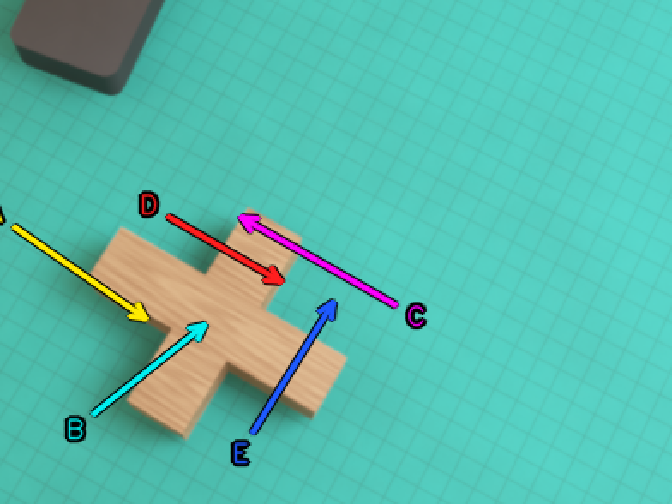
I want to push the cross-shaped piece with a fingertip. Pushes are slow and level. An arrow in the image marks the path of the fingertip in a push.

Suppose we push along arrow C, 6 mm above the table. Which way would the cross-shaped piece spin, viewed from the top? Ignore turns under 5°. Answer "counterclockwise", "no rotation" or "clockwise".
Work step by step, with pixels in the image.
The push goes from [395, 304] to [242, 217].
In the image, it goes mostly left.
The center of mass is at [217, 323].
The push's line passes above the center of mass.
Pushing left, above the center of mass, turns it counterclockwise.
Answer: counterclockwise
